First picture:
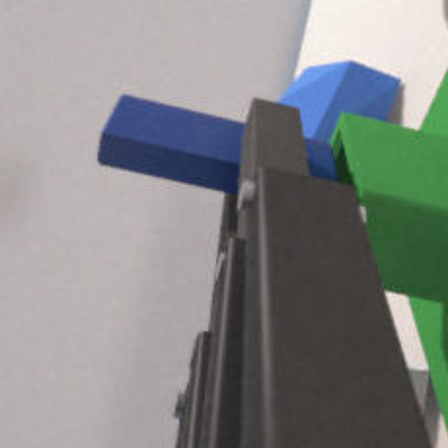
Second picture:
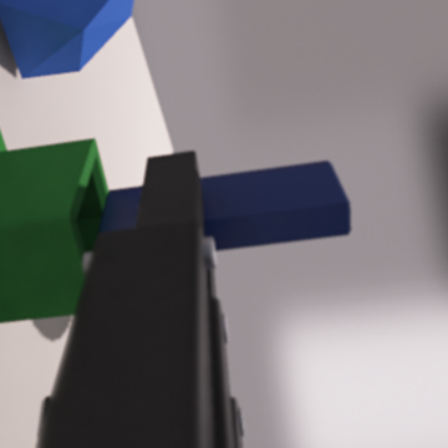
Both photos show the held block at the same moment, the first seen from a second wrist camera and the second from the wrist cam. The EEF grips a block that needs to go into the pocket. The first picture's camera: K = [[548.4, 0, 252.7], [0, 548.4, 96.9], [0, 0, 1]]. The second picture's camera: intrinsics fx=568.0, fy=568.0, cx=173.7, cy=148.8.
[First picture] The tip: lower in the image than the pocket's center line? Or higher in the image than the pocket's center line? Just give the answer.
Higher
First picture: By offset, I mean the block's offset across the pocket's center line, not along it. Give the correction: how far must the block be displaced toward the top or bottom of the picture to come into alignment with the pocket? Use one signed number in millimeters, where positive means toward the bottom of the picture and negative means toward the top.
+2.6 mm
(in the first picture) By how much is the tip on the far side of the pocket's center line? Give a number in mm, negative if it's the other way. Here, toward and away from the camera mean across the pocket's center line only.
-1.1
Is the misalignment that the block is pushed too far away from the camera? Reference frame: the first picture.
No
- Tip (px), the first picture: (331, 178)
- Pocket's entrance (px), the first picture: (334, 189)
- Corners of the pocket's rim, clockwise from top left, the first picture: (338, 136), (351, 196), (329, 248), (319, 182)
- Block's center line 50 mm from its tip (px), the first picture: (140, 134)
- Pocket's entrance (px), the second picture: (96, 218)
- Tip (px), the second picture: (105, 225)
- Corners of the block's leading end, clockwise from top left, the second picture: (107, 194), (113, 217), (104, 260), (97, 235)
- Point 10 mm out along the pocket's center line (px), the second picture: (136, 213)
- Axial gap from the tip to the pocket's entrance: 1.6 mm
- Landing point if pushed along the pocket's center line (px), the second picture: (99, 226)
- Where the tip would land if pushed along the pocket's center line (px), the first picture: (337, 179)
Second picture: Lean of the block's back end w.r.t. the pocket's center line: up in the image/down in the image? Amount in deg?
0 degrees
